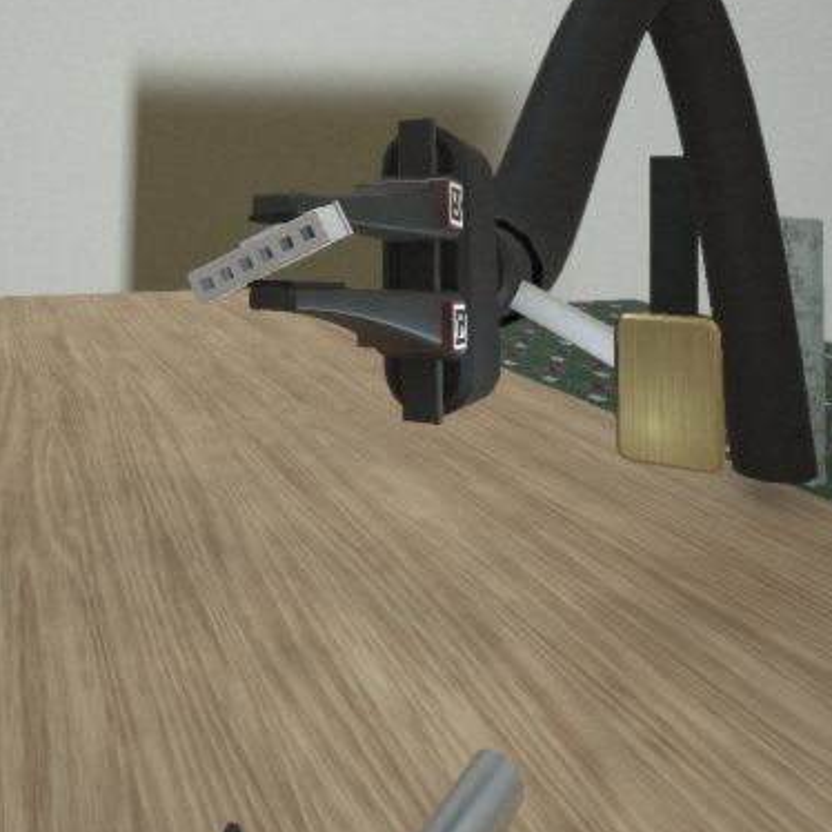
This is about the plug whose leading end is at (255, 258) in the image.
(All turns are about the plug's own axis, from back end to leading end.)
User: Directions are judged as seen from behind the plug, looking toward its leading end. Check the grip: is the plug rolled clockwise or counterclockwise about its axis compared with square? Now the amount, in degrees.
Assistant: Clockwise, 24°
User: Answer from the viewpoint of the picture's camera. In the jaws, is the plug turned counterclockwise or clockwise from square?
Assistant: Counterclockwise
